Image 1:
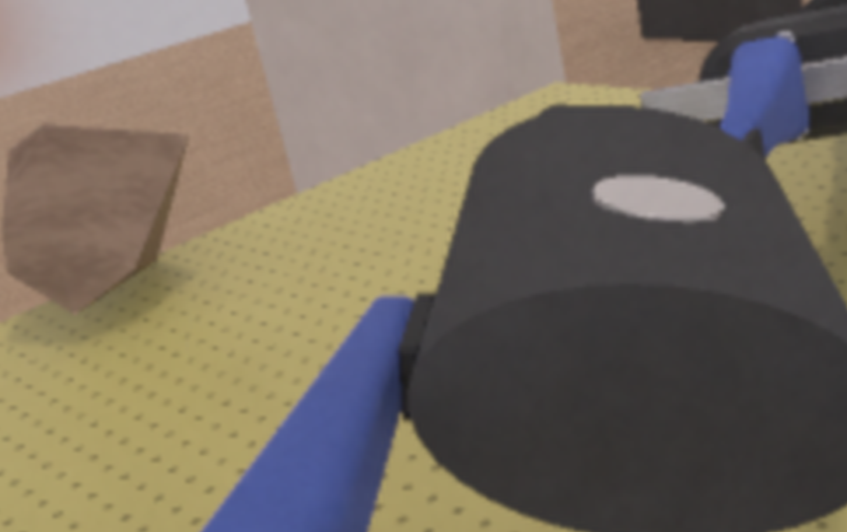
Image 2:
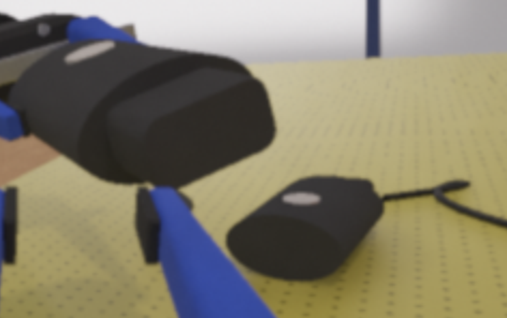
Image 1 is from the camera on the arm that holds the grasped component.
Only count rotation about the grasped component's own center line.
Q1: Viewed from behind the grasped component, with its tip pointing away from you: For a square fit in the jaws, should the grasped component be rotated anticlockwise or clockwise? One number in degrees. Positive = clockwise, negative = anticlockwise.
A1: -6
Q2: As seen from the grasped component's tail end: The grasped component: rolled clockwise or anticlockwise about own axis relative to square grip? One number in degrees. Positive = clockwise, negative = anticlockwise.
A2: 6
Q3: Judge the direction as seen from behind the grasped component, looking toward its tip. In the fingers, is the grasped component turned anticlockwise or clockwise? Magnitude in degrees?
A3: clockwise, 6°
